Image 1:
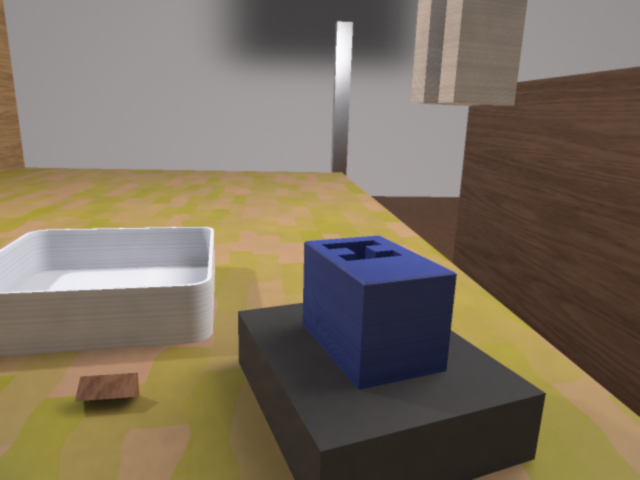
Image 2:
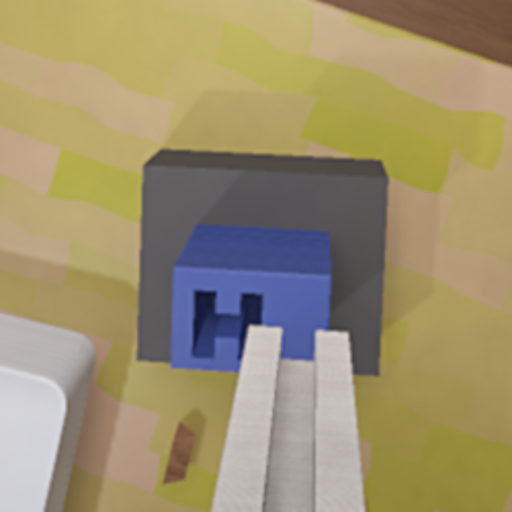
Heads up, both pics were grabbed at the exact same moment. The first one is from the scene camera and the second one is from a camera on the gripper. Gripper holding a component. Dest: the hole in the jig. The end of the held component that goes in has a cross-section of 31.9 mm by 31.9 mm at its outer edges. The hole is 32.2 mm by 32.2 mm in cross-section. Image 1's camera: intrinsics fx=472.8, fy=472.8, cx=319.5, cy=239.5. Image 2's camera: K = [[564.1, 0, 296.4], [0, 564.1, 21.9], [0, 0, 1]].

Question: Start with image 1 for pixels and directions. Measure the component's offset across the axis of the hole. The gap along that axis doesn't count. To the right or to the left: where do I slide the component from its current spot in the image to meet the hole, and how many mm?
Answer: To the left, 42.4 mm
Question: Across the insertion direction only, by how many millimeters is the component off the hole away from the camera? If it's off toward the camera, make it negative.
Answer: -12.4 mm
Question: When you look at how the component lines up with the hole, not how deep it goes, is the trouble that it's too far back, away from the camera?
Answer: No
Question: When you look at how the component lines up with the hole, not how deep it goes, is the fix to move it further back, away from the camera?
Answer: Yes
